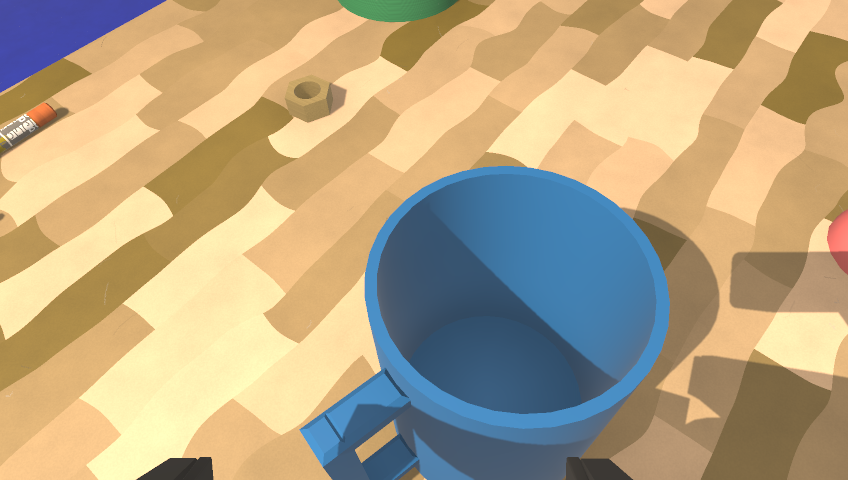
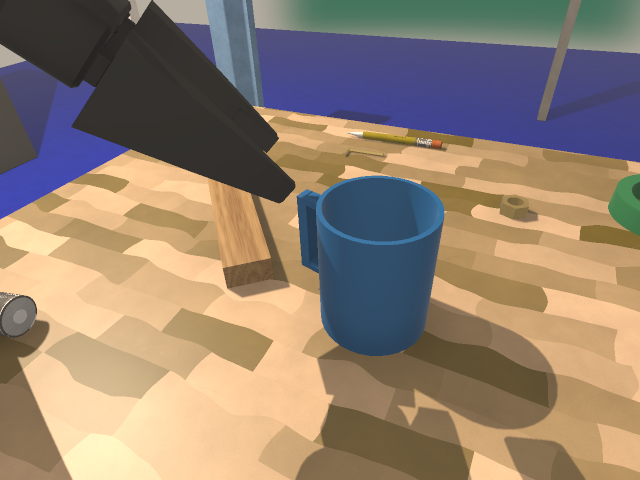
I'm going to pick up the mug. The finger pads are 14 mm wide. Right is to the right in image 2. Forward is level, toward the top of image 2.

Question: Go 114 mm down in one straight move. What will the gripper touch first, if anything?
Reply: The bar
